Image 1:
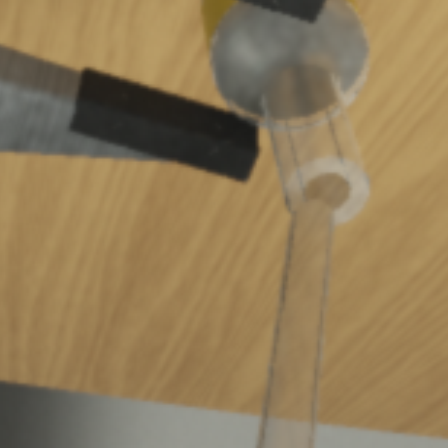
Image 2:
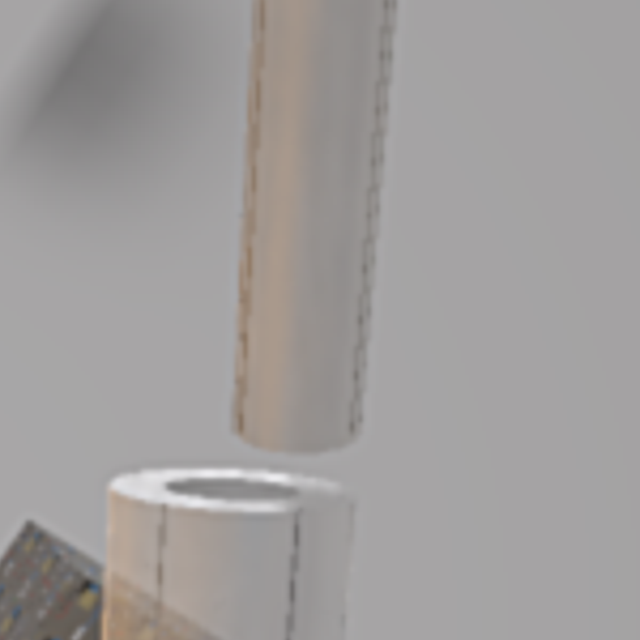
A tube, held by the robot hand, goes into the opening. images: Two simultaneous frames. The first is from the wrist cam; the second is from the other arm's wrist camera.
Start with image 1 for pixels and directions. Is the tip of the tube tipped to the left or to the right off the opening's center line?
right
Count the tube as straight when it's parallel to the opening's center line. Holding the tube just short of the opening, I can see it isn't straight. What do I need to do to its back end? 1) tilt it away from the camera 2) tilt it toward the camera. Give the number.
1
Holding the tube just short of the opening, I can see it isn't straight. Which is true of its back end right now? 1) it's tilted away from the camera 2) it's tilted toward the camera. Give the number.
2
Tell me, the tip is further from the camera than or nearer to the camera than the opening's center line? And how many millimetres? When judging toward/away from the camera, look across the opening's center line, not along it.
1.4 mm further
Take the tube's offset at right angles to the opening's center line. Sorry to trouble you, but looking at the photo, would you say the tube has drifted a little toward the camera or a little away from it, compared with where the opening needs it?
away
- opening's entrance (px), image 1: (327, 192)
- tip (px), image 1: (312, 218)
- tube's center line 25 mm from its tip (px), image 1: (303, 294)
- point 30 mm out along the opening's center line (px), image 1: (358, 305)
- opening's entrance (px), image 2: (231, 489)
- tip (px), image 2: (295, 428)
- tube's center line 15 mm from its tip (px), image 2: (311, 191)
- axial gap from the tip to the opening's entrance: 4.2 mm
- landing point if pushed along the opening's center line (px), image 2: (290, 495)
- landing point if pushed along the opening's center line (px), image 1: (308, 204)
